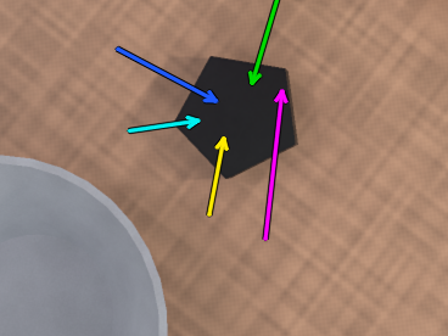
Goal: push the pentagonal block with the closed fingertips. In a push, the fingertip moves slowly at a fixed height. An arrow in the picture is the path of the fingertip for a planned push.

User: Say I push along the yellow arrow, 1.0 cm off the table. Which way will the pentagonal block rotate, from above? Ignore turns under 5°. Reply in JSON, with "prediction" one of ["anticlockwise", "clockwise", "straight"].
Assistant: {"prediction": "straight"}
